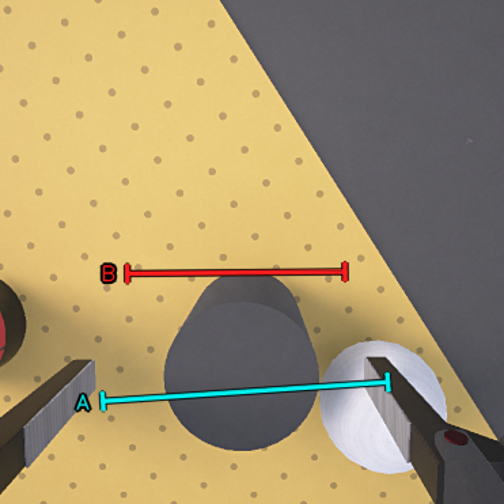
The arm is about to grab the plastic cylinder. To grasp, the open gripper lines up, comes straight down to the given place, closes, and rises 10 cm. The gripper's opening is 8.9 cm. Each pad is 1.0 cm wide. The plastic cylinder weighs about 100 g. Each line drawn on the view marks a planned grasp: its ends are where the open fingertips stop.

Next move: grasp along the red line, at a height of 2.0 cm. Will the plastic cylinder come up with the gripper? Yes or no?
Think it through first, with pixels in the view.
Open fingertips: [127, 273] and [345, 271]
Way in: clear.
The fingers overlap it by 3.7 cm from their tips.
They only catch its edge, so the first finger pushes it aside.
Answer: No
